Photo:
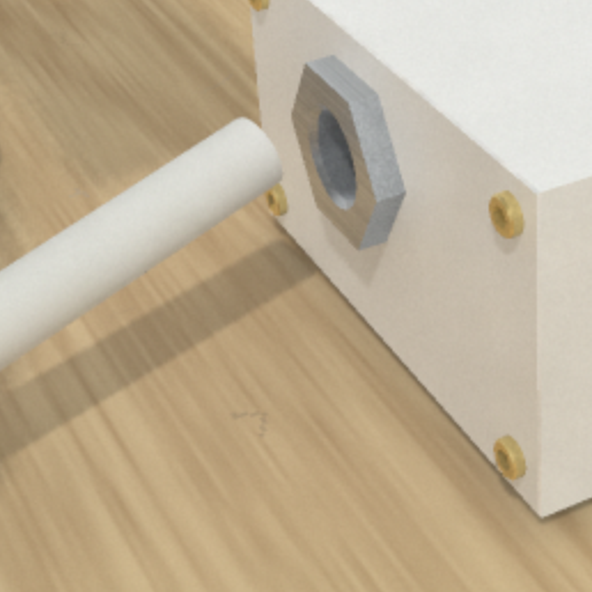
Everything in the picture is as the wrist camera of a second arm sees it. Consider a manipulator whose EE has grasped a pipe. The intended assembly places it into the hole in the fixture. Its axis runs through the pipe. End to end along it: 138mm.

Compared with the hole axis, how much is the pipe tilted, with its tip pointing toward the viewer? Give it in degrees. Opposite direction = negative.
-6
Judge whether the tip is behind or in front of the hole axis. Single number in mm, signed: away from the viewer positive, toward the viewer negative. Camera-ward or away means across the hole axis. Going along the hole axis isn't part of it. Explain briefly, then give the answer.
Tip at (257, 150), hole at (331, 157)
Gap along the axis ≈ 7.3 mm
Pushed straight in, it lands at (308, 135)
Its miss has a component of 16.4 px away from the viewer
Scale that way ≈ 2.62 px/mm
Offset = 16.4 / 2.62 = 6.3 mm
=> 6.3
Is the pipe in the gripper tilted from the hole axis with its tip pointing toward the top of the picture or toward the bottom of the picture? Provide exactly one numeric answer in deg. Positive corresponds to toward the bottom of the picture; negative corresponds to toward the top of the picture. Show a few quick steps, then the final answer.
Tip at (257, 150)
30 mm back along its center line: (70, 274)
If it were straight, that would be at (37, 215)
The difference has a component of 65.1 px toward the bottom of the picture
At about 8.09 px/mm, that's 65.1 / 8.09 = 8.0 mm
Its rear end leans asin(8.0 / 30) = 15° that way, so its tip points toward the top of the picture
=> -15
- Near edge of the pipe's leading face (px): (272, 144)
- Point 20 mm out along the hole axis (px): (187, 200)
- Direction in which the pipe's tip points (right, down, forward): [0.74, -0.49, 0.46]
